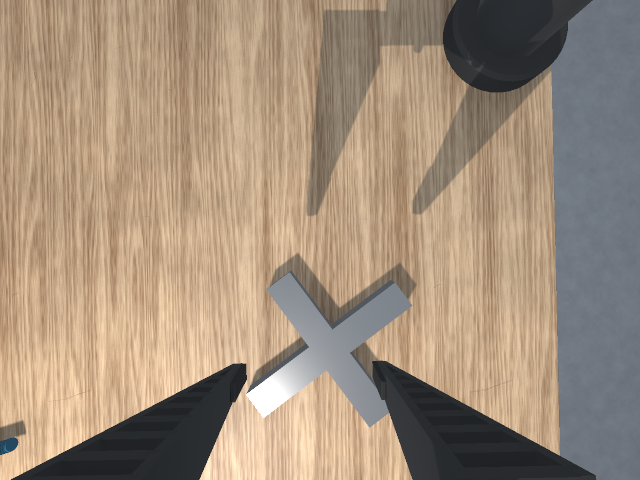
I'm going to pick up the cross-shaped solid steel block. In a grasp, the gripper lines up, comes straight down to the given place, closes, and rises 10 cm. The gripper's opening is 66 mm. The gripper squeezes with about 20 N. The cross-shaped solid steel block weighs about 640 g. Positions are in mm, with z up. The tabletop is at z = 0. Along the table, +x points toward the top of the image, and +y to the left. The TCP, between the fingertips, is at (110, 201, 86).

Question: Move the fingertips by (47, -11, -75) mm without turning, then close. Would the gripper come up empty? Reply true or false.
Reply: true
